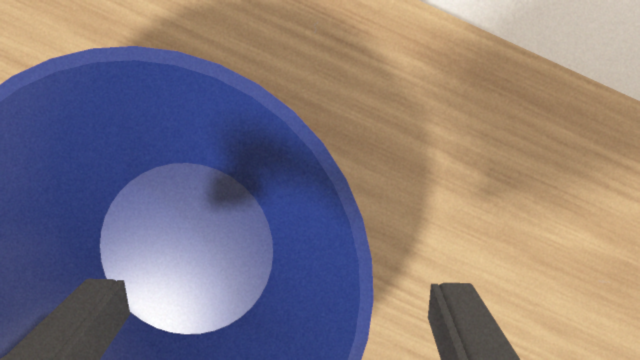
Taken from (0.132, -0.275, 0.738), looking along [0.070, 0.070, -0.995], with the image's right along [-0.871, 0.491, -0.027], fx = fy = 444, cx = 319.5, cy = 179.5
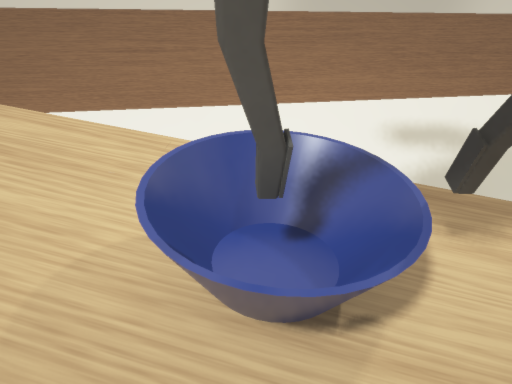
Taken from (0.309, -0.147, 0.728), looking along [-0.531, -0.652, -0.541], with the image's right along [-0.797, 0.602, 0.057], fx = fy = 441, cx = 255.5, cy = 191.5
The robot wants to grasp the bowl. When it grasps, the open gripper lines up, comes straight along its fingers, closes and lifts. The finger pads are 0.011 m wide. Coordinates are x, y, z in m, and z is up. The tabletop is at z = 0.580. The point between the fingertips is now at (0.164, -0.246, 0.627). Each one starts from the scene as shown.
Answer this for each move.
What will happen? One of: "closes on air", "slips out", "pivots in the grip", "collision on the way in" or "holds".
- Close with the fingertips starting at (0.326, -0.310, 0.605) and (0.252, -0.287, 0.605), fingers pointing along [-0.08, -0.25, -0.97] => collision on the way in
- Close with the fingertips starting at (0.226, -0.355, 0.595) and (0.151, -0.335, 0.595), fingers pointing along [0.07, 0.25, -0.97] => closes on air
